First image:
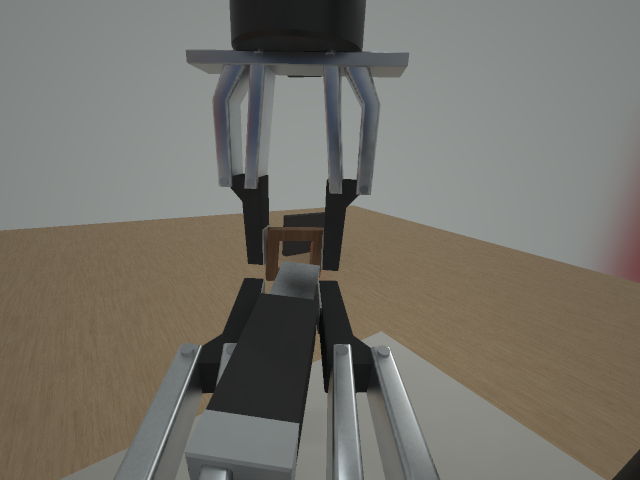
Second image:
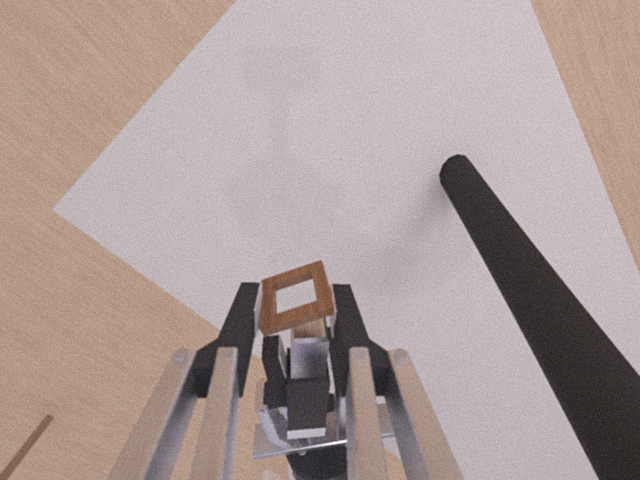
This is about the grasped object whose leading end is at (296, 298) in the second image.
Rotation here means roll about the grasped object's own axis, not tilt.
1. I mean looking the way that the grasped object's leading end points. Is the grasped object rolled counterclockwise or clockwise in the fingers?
Counterclockwise
